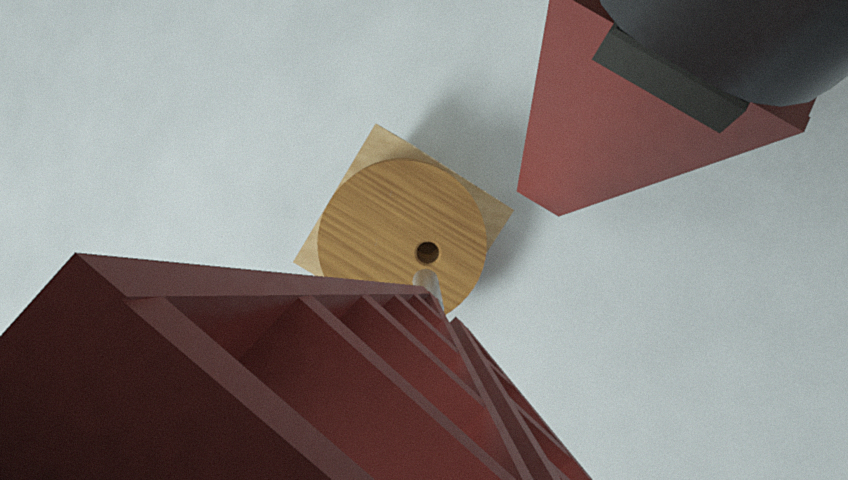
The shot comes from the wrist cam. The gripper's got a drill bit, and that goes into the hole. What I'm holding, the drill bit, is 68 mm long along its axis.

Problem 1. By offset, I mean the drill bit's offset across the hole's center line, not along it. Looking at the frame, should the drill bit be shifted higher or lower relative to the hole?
Higher
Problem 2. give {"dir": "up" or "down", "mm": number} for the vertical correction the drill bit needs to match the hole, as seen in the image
{"dir": "up", "mm": 1.7}
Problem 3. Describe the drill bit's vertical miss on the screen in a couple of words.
Too far down
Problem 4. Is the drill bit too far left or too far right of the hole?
left
